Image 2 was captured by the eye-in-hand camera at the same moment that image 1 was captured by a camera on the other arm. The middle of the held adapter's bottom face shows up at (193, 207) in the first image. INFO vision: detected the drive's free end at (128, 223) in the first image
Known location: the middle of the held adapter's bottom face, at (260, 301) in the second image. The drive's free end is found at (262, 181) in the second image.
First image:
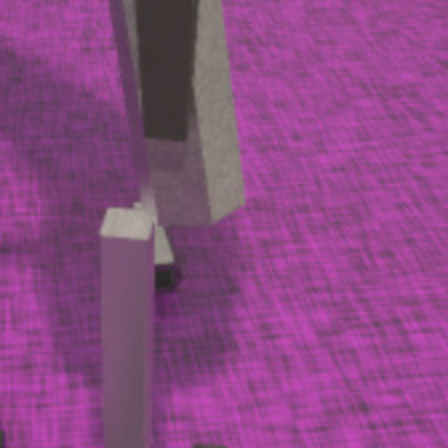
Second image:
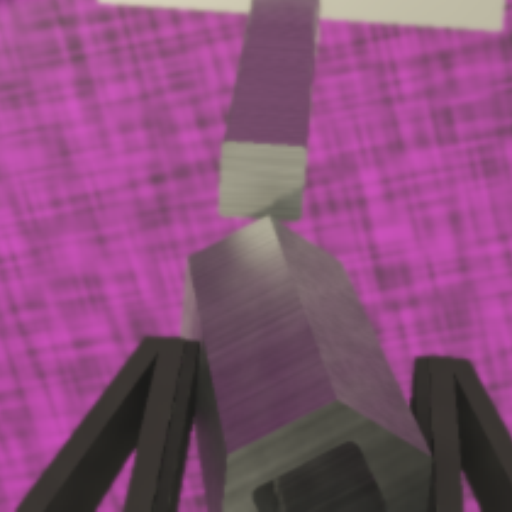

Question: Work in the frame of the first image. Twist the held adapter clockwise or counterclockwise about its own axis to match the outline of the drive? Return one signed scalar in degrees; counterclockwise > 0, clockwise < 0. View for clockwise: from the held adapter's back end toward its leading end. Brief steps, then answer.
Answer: Across its leading end, its midline runs from (150, 218) to (235, 195)
Matched to the drive, that would run from (148, 210) to (239, 204)
So it's rolled about 28° counterclockwise
Answer: -28
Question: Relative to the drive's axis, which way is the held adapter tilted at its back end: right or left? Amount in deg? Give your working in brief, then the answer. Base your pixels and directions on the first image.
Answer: Leading end at (193, 207)
10 mm back along its center line: (186, 158)
If it were straight, that would be at (195, 162)
The difference has a component of 8.6 px left
At about 5.37 px/mm, that's 8.6 / 5.37 = 1.6 mm
Its back end leans asin(1.6 / 10) = 9° that way, so its leading end points right
Answer: left, 9 degrees
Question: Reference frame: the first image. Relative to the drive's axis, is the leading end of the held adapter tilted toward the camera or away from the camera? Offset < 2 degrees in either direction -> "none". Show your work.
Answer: Leading end at (193, 207)
10 mm back along its center line: (186, 158)
If it were straight, that would be at (195, 162)
The difference has a component of 5.5 px away from the camera
At about 2.83 px/mm, that's 5.5 / 2.83 = 1.9 mm
Its back end leans asin(1.9 / 10) = 11° that way, so its leading end points toward the camera
Answer: toward
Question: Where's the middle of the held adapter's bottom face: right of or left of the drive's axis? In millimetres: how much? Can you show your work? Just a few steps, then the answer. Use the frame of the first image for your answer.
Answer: Leading end at (193, 207), drive at (128, 223)
Gap along the axis ≈ 4.7 mm
Pushed straight on, it lands at (192, 227)
Its miss has a component of 64.5 px right
Scale that way ≈ 5.17 px/mm
Offset = 64.5 / 5.17 = 12.5 mm
Answer: right, 12.5 mm
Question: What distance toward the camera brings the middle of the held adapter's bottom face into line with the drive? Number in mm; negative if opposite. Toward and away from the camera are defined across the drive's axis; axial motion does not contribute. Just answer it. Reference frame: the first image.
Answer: -0.9
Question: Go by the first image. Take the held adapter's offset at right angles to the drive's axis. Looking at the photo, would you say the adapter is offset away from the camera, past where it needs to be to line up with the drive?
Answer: No
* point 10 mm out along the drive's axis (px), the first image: (128, 180)
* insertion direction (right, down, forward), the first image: [0.00, 0.84, 0.54]
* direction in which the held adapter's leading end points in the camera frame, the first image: [0.15, 0.92, 0.35]
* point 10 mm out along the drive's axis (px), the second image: (256, 225)
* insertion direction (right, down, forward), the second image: [0.02, -0.32, 0.95]
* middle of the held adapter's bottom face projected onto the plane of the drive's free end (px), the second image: (263, 279)
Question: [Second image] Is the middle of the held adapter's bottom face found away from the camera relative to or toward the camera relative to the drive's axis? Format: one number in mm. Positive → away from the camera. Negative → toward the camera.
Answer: 12.4
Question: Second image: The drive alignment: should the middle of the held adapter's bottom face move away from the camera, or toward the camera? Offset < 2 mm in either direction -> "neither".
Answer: toward
